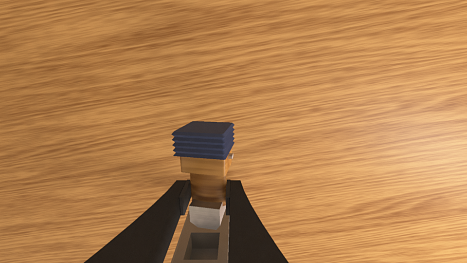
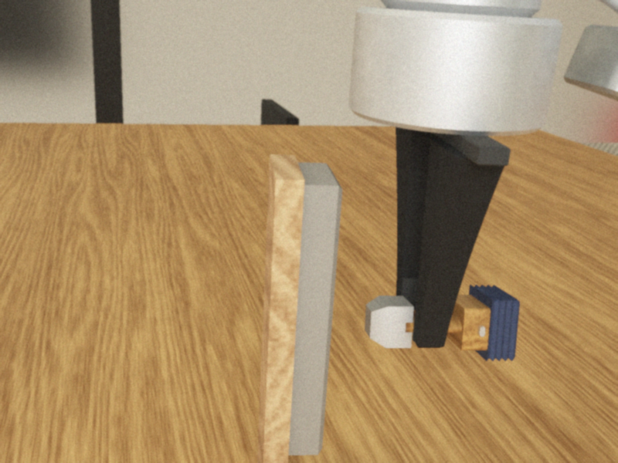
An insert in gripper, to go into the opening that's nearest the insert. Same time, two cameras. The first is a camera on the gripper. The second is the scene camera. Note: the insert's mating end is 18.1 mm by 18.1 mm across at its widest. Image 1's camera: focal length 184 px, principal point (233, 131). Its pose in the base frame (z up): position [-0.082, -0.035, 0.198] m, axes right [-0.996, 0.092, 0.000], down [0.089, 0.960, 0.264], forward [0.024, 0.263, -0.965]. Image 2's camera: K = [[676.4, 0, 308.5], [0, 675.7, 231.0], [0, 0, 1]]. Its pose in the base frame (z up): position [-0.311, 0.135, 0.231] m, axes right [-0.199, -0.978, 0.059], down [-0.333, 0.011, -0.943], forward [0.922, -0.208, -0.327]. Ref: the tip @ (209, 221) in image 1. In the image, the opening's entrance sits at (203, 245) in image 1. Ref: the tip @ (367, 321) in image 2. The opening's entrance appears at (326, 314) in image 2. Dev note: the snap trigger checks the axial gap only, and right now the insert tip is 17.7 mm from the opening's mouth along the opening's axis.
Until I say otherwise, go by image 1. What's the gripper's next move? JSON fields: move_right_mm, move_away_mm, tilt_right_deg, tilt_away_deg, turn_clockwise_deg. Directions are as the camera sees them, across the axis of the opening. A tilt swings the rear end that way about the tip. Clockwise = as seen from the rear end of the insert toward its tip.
{"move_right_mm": -5.0, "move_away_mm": 0.1, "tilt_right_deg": 0, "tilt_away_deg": 0, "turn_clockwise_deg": -10}
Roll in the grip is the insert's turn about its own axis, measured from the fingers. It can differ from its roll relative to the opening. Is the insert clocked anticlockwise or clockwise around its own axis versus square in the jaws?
clockwise
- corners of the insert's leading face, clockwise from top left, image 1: (204, 214), (220, 216), (216, 229), (197, 227)
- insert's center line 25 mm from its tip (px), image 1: (208, 186)
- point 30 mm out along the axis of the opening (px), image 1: (200, 205)
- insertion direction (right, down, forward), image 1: [0.00, 0.96, 0.26]
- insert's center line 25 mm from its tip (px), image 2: (423, 321)
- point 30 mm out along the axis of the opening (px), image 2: (393, 314)
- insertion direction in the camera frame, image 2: [-0.99, -0.02, -0.12]
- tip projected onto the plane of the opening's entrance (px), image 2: (327, 320)
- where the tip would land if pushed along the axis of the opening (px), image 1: (210, 244)
